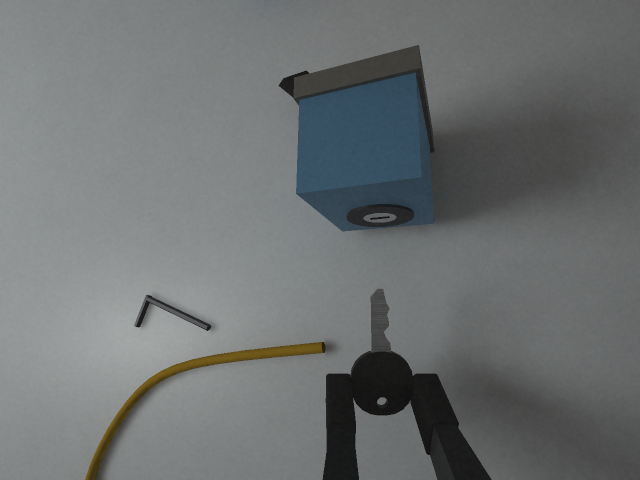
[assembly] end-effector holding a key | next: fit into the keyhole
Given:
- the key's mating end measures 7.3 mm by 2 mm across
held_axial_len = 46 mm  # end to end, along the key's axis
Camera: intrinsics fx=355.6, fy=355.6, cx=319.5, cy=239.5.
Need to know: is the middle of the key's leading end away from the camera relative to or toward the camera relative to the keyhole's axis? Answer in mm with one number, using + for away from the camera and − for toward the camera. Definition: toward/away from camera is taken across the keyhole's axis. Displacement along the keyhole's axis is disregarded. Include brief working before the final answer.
Tip at x=379, y=288, keyhole at x=379, y=217
Gap along the axis ≈ 29.3 mm
Pushed straight in, it lands at x=378, y=214
Its miss has a component of 3.7 px toward the camera
Scale that way ≈ 0.76 px/mm
Offset = 3.7 / 0.76 = 4.9 mm
Answer: -4.9
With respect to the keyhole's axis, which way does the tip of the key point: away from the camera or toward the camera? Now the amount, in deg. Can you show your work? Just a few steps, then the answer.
If it were straight, the key would be seen about 84° from end-on
It's seen about 96° from end-on
Its rear end leans 96 - 84 = 12° away from the camera, so its tip points toward the camera
Answer: 12° toward
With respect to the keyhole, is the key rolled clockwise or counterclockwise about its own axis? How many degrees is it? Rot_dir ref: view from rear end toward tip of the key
22° clockwise
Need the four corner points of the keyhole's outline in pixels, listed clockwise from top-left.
x=369, y=217, x=388, y=216, x=390, y=217, x=371, y=219
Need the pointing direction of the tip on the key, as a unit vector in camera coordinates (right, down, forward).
[-0.01, -1.00, 0.04]
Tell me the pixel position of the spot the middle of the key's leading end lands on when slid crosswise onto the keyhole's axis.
x=381, y=290
